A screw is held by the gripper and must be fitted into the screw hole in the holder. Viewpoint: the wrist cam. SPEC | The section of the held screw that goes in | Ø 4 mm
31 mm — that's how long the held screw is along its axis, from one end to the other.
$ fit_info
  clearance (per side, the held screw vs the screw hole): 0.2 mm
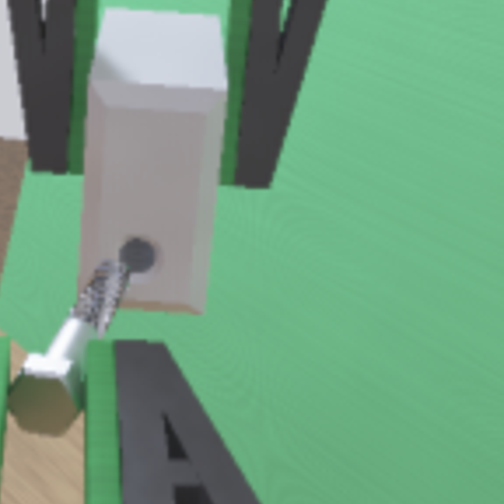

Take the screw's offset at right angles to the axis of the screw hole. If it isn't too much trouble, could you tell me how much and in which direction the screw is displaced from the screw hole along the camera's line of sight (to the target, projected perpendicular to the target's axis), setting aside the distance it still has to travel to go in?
4.4 mm toward the camera
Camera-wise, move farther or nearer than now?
Farther
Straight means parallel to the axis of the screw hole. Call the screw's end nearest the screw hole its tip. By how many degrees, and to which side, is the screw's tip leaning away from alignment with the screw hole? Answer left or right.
9 degrees, right
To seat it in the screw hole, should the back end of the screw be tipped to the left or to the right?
right
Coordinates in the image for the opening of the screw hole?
[136, 259]
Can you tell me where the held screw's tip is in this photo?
[113, 276]
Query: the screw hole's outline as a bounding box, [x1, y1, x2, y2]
[118, 241, 155, 276]
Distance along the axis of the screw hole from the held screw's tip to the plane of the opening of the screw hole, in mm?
17.1 mm
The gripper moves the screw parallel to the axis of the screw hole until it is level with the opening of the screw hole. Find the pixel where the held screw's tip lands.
[119, 221]
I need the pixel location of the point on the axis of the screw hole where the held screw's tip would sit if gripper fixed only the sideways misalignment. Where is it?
[132, 317]
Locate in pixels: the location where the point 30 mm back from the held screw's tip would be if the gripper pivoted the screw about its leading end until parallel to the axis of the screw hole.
[98, 407]
